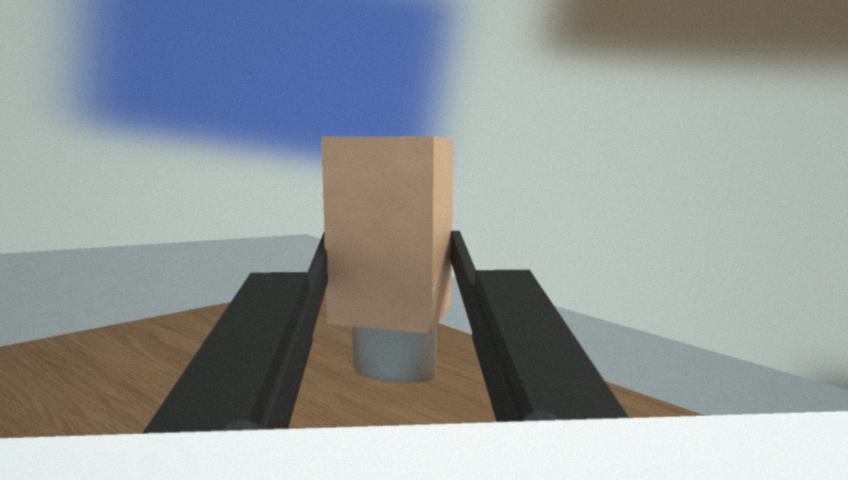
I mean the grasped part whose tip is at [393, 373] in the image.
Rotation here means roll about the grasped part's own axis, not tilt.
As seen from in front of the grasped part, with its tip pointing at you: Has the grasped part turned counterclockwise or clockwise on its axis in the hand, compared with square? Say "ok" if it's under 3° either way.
counterclockwise
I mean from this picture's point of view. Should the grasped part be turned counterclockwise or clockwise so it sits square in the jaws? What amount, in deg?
counterclockwise, 17°
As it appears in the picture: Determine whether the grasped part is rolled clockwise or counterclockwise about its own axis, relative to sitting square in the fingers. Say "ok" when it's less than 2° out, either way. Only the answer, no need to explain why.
clockwise
